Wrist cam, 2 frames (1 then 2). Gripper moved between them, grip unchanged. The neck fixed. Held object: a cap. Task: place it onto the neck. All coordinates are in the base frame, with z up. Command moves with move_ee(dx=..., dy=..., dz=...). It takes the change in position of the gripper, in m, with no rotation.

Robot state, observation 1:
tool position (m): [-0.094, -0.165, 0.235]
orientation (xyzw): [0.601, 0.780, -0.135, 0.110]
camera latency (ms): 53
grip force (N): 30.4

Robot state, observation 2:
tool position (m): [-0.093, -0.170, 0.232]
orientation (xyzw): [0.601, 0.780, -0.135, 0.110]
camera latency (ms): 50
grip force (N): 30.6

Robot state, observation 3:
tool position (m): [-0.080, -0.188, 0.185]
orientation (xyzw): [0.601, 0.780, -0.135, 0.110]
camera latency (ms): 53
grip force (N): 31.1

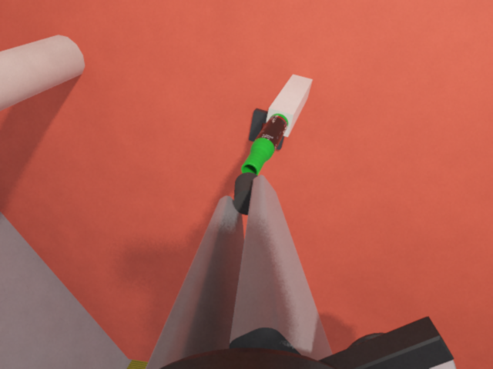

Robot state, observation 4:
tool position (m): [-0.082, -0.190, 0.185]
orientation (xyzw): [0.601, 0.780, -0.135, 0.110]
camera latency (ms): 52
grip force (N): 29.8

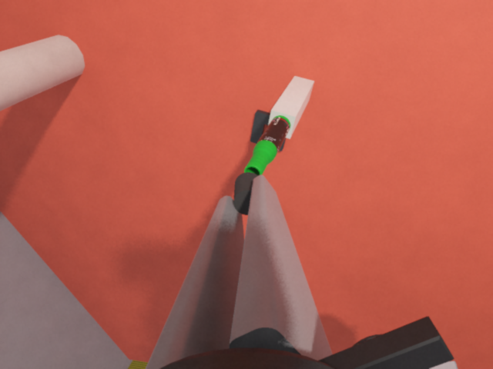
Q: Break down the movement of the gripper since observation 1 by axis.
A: [0.012, -0.025, -0.050]
